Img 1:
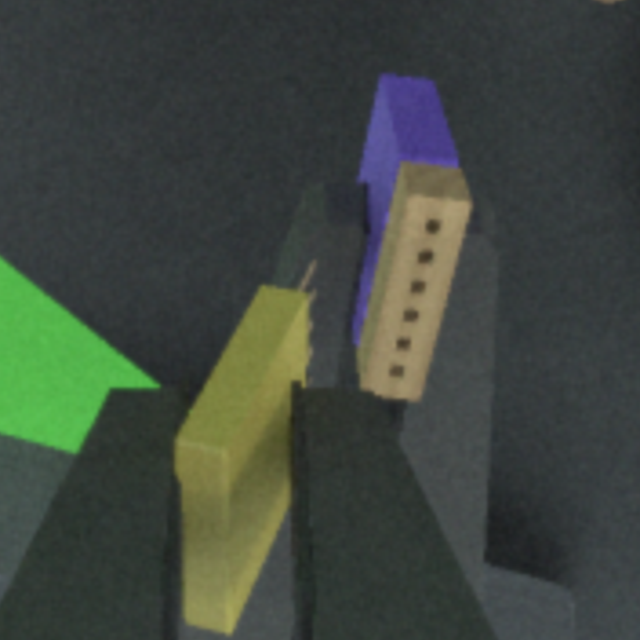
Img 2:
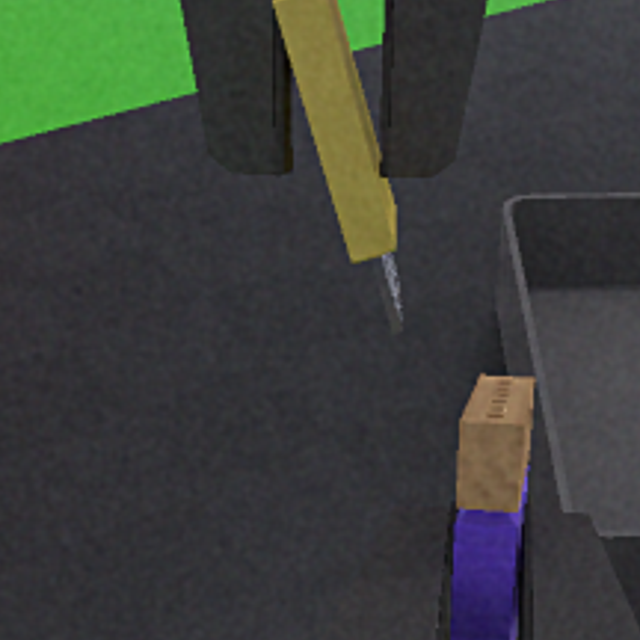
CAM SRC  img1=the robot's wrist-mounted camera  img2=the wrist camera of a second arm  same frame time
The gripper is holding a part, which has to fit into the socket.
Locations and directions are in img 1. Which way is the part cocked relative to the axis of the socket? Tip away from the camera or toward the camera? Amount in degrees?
Toward, 4°
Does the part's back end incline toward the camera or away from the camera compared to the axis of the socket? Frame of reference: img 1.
Away
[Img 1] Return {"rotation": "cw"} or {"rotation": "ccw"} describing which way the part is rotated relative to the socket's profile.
{"rotation": "ccw"}
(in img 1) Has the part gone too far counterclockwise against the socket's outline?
Yes
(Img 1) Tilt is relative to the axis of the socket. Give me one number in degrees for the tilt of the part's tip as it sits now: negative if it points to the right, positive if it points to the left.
-19°
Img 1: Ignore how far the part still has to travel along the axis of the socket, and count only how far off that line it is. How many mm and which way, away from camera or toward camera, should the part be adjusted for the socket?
3.1 mm away from the camera.
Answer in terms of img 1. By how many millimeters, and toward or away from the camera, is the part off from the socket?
3.1 mm toward the camera.
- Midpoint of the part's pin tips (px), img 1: (307, 334)
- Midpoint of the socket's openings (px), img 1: (414, 302)
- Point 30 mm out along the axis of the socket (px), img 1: (446, 456)
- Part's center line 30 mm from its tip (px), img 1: (213, 524)
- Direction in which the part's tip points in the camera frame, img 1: [0.40, -0.62, 0.68]
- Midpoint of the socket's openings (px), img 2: (500, 397)
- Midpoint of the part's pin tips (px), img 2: (397, 309)
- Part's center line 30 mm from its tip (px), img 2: (312, 17)
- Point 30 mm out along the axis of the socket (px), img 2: (518, 106)
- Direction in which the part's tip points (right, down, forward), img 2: [0.29, 0.85, 0.44]
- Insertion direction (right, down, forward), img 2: [-0.02, 0.93, 0.35]
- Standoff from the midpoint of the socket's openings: 9.3 mm
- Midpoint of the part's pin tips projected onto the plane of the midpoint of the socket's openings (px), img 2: (395, 392)
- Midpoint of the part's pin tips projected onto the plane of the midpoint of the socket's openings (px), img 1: (305, 292)
